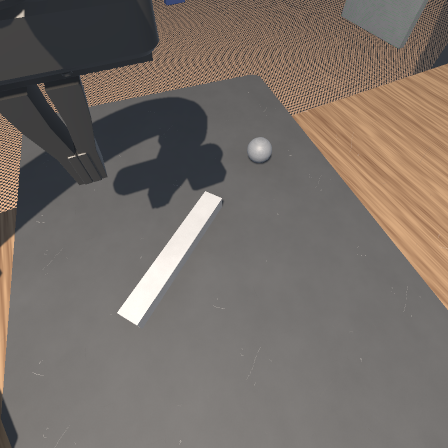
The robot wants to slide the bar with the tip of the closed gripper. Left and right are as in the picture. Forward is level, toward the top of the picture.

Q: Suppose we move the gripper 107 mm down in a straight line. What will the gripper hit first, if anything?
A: Nothing
